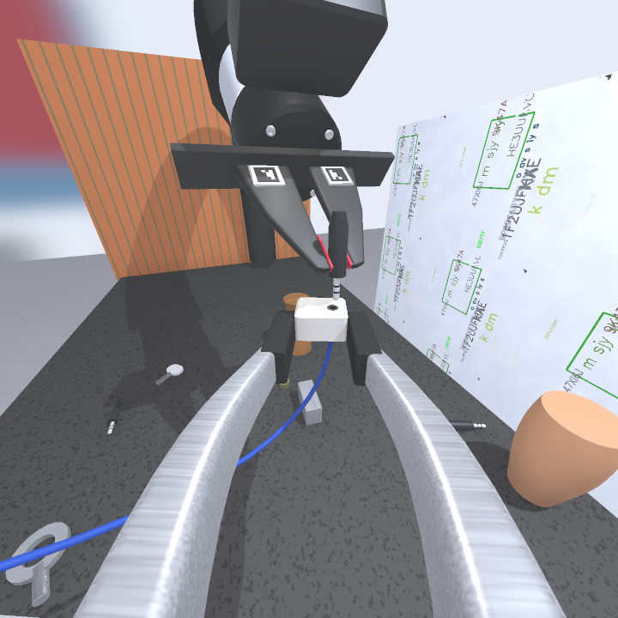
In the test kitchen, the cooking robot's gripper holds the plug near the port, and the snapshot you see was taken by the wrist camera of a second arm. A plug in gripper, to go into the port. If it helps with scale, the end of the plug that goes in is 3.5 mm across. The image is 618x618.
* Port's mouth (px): (332, 307)
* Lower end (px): (336, 299)
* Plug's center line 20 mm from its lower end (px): (337, 263)
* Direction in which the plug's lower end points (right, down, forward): [0.02, 0.88, 0.47]
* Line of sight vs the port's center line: 61°
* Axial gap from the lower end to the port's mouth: 4 mm
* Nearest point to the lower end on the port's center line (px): (332, 301)
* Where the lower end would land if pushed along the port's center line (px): (335, 305)
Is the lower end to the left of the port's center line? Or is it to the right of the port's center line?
Right
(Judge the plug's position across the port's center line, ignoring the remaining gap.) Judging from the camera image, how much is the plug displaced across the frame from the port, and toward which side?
2 mm toward the right
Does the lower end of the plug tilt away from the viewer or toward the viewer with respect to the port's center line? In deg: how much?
0°
